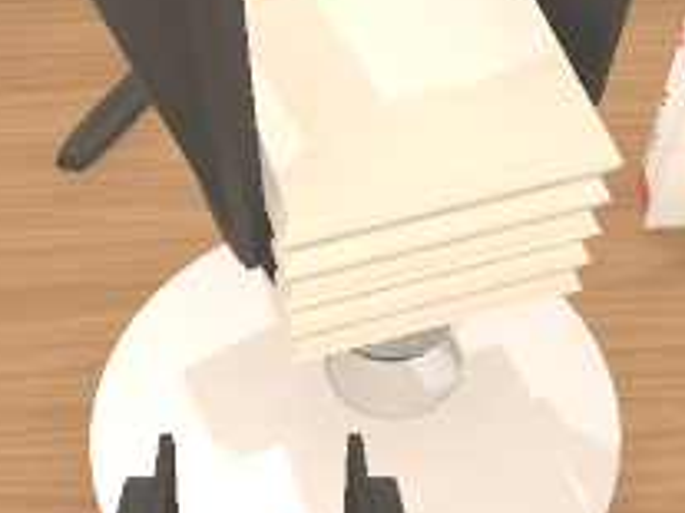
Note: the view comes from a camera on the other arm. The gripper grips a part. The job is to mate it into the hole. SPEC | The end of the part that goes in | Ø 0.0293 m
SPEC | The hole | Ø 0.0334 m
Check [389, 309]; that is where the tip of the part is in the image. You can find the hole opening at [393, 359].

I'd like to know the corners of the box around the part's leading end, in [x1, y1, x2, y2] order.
[328, 260, 450, 361]
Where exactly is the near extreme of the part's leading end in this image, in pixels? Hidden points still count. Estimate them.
[388, 361]
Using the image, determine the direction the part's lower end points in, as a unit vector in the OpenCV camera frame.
[0.03, 0.45, 0.89]
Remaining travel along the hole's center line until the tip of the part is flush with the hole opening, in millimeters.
29.7 mm
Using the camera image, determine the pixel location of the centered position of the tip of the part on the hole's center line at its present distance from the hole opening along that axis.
[395, 286]
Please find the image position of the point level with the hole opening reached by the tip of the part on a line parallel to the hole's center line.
[388, 381]
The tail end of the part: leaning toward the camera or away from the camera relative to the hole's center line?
Toward
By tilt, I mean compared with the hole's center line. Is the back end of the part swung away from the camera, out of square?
No
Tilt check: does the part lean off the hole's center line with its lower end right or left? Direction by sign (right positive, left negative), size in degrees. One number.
-1
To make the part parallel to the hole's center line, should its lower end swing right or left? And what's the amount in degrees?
Right, 1 degree
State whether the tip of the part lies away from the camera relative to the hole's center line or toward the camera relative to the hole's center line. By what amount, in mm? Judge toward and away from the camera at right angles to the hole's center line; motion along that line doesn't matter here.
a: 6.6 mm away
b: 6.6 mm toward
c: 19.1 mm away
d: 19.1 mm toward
b
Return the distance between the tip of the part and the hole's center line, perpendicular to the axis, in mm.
6.7 mm
